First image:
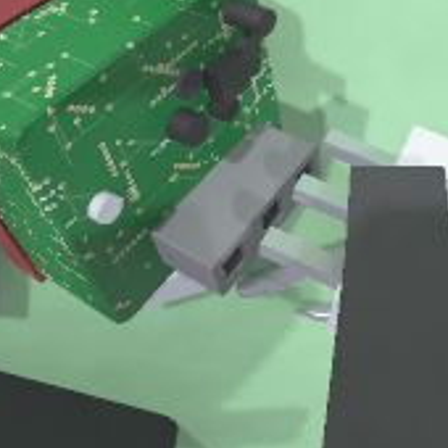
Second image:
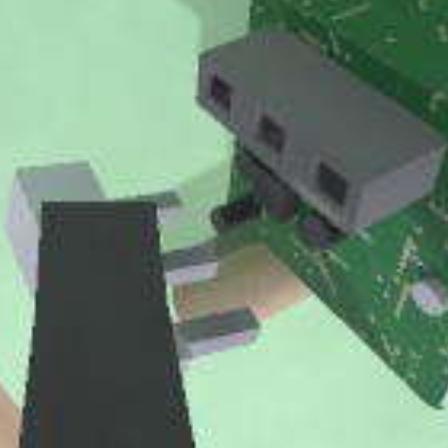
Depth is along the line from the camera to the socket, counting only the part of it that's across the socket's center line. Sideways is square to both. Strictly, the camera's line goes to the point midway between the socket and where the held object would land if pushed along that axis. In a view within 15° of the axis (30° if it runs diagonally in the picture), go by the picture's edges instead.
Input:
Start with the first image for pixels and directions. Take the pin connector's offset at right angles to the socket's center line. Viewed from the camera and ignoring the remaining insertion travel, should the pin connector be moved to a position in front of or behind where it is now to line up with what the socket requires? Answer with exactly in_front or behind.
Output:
behind
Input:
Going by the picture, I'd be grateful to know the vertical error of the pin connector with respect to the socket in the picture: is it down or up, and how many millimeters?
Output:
Up, 7 mm
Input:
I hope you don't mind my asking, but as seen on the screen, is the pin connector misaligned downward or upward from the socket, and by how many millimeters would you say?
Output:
Upward, 7 mm
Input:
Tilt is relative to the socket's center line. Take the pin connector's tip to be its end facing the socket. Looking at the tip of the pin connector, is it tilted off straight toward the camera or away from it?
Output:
Toward
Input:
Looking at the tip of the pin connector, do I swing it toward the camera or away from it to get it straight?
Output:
Away
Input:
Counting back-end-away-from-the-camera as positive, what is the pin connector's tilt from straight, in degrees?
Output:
14.6 degrees
